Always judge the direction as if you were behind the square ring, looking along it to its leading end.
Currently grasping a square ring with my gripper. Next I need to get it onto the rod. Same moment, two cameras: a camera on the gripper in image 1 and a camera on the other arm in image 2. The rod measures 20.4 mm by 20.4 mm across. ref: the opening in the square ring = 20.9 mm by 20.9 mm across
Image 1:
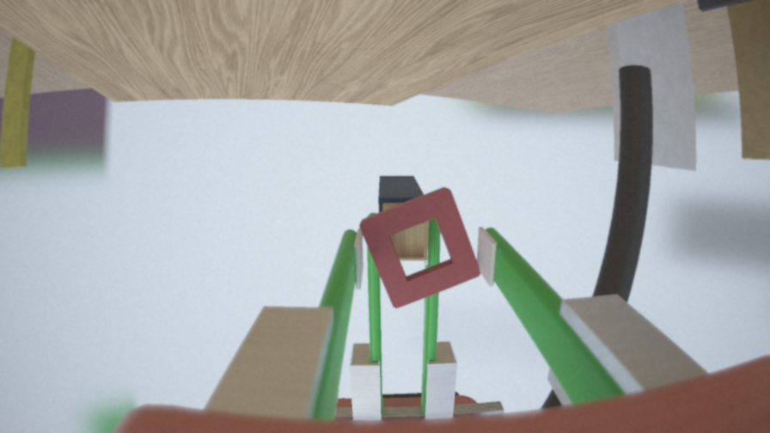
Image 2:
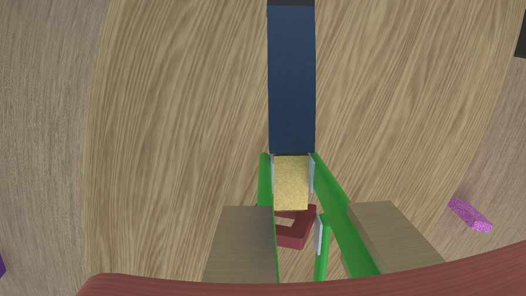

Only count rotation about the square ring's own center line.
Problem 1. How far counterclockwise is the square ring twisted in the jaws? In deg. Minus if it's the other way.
21
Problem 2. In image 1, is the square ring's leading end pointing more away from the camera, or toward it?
Away
